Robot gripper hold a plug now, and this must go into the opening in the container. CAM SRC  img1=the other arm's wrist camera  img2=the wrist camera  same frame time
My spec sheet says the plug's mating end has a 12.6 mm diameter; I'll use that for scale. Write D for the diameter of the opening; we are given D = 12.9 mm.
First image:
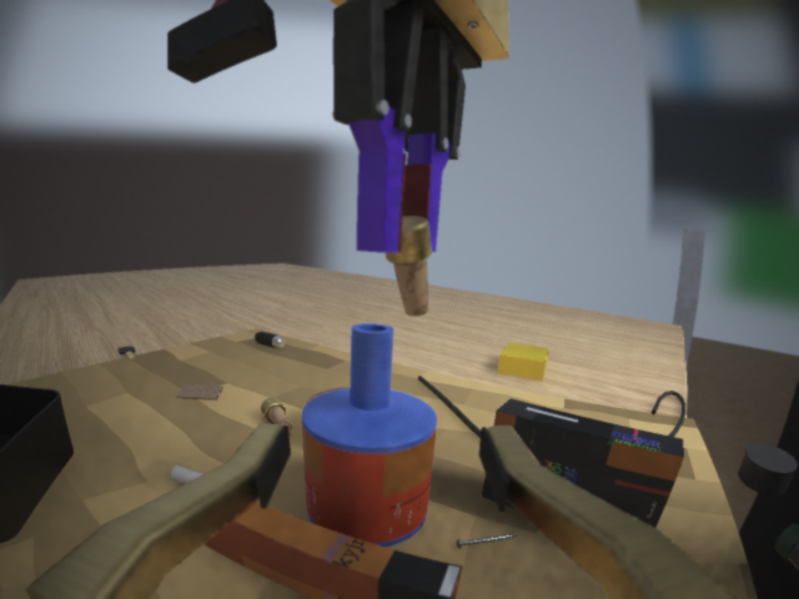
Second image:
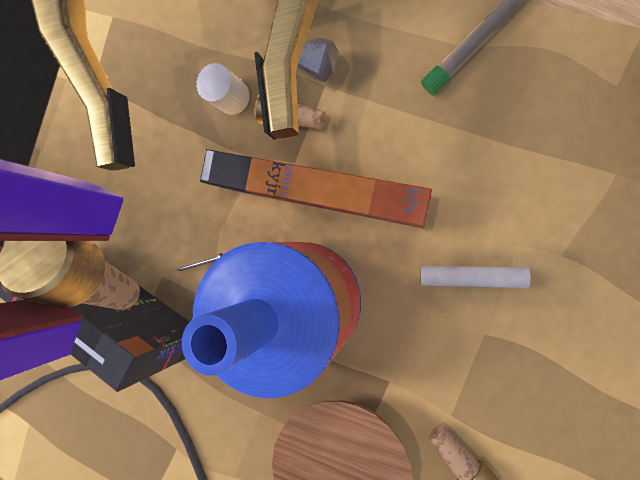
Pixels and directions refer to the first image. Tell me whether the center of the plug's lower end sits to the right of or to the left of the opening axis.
Right

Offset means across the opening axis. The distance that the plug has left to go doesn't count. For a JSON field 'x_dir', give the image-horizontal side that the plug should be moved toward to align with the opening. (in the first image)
left

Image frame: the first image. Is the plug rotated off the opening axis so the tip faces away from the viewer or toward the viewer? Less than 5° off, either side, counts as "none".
Away

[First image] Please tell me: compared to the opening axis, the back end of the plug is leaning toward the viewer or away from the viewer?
Toward

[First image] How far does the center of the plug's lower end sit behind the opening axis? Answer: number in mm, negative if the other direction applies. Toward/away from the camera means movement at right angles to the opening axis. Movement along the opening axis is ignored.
-19.8

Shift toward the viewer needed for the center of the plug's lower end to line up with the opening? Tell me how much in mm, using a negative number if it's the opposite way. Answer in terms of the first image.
-19.8

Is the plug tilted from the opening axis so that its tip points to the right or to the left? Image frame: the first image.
Right

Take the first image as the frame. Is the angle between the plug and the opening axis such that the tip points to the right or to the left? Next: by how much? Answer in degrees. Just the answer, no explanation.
Right, 11°
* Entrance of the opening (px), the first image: (372, 328)
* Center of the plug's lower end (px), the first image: (416, 310)
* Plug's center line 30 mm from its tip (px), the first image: (406, 240)
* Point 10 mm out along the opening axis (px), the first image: (373, 306)
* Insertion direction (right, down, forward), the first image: [-0.06, 0.99, 0.16]
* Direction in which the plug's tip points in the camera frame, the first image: [0.14, 0.88, 0.46]
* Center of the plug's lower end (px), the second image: (124, 293)
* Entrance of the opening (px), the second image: (208, 344)
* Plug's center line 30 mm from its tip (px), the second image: (55, 266)
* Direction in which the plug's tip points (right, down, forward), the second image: [0.09, 0.34, 0.94]
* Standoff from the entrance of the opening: 13.1 mm
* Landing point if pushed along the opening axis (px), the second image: (152, 289)
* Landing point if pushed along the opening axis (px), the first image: (414, 341)

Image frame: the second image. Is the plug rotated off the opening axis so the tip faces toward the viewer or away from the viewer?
Away

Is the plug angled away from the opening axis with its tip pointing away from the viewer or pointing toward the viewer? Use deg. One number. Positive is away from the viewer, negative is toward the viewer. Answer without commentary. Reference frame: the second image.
+15
